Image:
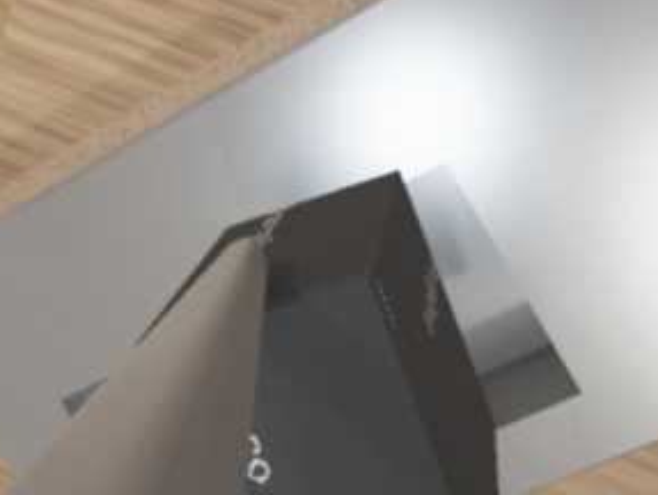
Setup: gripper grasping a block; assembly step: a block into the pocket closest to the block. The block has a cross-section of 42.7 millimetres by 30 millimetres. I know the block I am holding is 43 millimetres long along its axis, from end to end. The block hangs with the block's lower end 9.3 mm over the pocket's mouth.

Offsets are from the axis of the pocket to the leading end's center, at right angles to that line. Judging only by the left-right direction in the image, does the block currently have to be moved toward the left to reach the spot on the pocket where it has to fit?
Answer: No

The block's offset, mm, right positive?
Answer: -10.7 mm

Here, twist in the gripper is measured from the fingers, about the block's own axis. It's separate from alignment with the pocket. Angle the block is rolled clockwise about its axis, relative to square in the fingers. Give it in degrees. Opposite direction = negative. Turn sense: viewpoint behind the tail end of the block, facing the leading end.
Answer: -0.7

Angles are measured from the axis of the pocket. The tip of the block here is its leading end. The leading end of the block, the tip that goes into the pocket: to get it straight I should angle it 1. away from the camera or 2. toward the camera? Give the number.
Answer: 2

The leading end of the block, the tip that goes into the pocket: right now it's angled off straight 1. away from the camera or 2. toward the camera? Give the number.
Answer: 1

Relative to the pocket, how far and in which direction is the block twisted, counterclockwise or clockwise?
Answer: It's twisted 10.2° clockwise.

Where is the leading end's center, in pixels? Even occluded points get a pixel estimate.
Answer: (359, 321)

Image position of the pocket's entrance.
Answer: (433, 314)

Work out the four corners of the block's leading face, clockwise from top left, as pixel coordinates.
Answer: (234, 228), (397, 172), (488, 416), (322, 466)

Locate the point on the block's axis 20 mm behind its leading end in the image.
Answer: (343, 383)

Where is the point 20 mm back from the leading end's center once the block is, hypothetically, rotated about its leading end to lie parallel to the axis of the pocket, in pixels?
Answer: (327, 389)

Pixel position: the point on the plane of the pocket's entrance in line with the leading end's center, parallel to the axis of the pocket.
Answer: (371, 295)

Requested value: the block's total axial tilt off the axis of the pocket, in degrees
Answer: 7.1
